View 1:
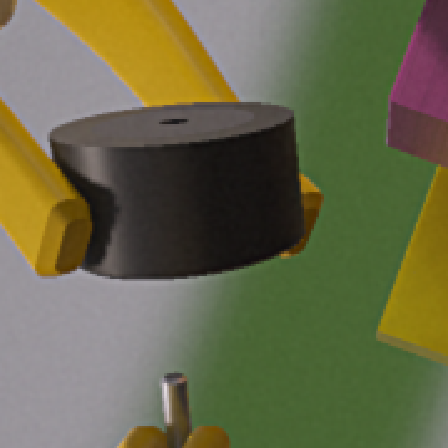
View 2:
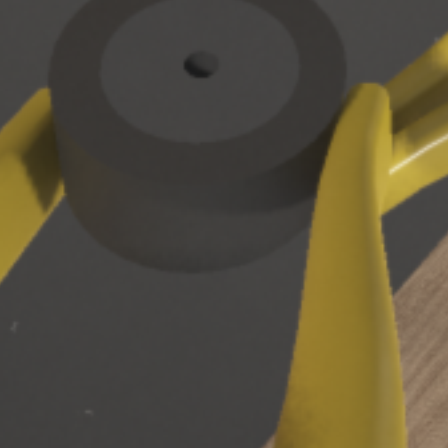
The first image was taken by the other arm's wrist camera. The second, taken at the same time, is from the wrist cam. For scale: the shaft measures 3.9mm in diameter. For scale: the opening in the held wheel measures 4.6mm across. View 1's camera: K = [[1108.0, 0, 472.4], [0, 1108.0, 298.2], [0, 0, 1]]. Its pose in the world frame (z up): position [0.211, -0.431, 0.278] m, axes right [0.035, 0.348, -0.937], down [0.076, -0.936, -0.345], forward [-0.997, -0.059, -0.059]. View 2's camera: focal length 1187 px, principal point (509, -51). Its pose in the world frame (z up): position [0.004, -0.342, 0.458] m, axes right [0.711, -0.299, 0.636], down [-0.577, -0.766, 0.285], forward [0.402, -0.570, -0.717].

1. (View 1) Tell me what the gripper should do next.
Tilt the held wheel's back end 3 deg right, pivoting on its leading end. Shift the held wheel 4 mm left and 23 mm towards the camera. Then slide it straight on.
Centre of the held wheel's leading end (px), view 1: (190, 245)
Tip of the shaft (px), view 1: (173, 376)
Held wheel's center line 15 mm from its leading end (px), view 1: (178, 156)
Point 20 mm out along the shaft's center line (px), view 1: (161, 248)
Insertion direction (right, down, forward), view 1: [0.00, 0.95, 0.32]
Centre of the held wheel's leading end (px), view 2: (203, 157)
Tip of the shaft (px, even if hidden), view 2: (325, 132)
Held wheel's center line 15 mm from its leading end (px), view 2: (202, 91)
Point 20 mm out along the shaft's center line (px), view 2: (328, 49)
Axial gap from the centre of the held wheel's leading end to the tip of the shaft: 14 mm
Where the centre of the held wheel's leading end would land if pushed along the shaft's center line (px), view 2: (207, 214)
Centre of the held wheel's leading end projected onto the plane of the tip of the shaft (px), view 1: (197, 323)
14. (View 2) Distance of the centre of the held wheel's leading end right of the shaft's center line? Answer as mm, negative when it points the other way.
-19
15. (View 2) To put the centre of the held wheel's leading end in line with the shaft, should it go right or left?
Right
